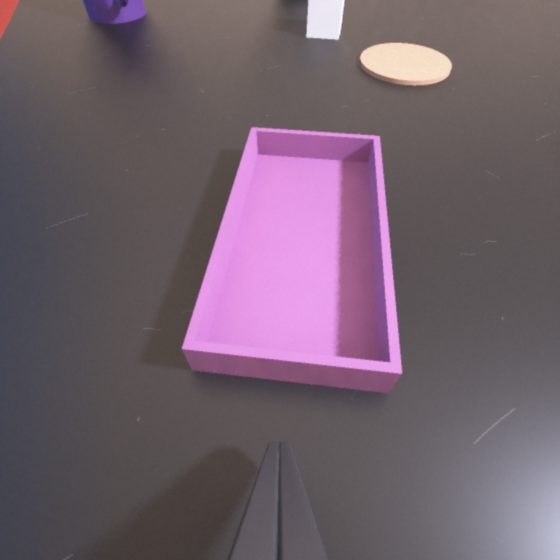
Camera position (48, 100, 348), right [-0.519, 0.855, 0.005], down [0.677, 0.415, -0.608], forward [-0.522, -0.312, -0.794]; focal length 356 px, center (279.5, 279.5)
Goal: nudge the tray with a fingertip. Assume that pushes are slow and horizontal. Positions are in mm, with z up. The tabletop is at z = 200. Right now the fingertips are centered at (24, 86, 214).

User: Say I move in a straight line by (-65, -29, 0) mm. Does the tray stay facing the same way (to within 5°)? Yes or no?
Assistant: Yes

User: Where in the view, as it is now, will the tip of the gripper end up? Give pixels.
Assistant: (298, 288)

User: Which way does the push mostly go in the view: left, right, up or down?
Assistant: up

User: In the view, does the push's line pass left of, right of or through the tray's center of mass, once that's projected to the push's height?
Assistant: Through it
